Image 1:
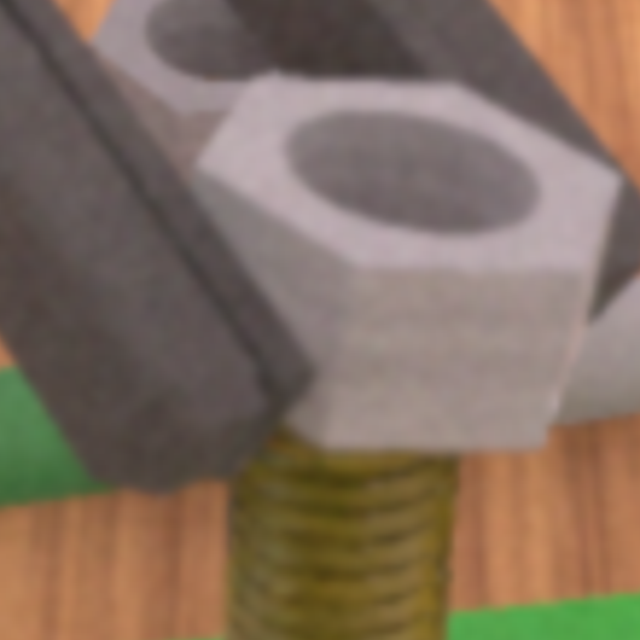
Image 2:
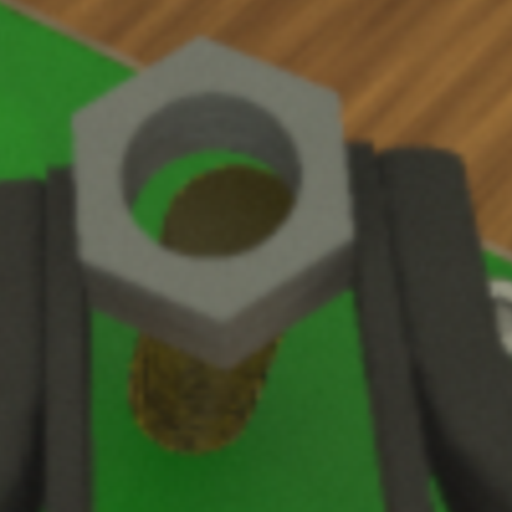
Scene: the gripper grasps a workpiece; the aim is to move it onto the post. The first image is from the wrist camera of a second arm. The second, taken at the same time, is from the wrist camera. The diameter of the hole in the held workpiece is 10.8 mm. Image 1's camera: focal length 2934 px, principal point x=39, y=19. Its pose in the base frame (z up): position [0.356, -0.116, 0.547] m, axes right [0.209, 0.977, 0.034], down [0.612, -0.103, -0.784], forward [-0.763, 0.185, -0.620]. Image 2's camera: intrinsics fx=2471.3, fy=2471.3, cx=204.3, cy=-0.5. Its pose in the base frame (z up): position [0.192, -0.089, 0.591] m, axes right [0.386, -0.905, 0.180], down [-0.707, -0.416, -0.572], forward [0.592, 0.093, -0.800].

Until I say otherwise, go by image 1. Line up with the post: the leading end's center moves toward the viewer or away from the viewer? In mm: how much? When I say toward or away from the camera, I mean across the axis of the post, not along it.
toward, 1 mm
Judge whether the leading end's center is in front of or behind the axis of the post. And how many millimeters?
behind, 1 mm
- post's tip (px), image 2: x=239, y=234
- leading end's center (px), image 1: x=374, y=346
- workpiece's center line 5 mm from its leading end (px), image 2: x=212, y=198
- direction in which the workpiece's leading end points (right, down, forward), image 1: [-0.13, 0.90, 0.42]
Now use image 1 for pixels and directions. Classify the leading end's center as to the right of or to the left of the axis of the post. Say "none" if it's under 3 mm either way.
none
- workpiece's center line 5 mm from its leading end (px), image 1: x=396, y=244
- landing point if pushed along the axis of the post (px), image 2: x=213, y=237
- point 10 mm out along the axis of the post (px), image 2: x=257, y=177
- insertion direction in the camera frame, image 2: [-0.09, 0.42, 0.90]
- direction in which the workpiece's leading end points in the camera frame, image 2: [0.04, 0.47, 0.88]
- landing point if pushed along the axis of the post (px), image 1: x=373, y=373
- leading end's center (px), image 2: x=215, y=230
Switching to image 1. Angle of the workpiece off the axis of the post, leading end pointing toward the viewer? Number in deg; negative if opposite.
3
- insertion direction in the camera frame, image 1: [0.00, 0.89, 0.45]
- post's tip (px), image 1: x=348, y=389
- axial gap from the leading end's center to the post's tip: 1 mm
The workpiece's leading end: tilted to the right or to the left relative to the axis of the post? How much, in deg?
left, 7°
